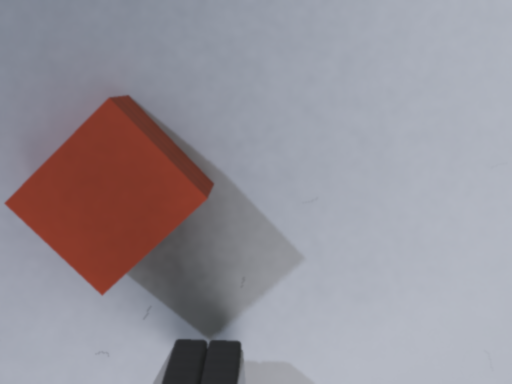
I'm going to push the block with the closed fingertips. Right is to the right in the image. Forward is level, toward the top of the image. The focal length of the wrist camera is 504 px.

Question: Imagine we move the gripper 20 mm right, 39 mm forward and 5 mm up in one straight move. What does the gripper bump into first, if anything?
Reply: Nothing
